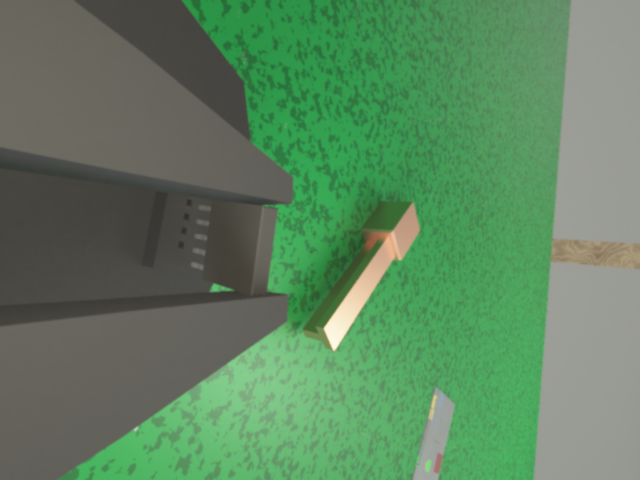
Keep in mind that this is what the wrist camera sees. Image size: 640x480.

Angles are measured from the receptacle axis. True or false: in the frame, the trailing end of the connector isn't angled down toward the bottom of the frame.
False

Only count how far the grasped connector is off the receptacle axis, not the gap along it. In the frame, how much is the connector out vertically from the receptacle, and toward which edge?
4.5 mm, toward the bottom edge

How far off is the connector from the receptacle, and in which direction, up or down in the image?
4.5 mm down

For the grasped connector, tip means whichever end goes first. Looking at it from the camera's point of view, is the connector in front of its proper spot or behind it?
behind

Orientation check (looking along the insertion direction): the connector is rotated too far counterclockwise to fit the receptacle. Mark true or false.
True

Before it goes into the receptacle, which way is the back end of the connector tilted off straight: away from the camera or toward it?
The back end is tilted 2° toward the camera.

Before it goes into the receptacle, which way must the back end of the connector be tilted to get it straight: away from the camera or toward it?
The back end must be tilted 2° away from the camera.

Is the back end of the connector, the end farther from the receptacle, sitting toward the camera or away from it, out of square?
Toward the camera
